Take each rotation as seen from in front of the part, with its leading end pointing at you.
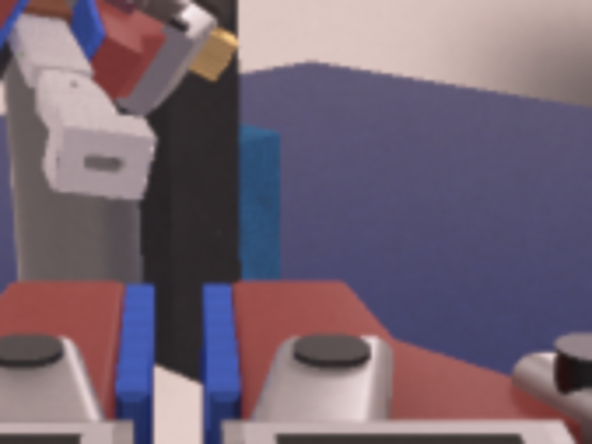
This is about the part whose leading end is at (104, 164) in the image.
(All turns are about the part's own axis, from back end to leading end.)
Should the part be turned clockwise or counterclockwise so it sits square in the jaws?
clockwise
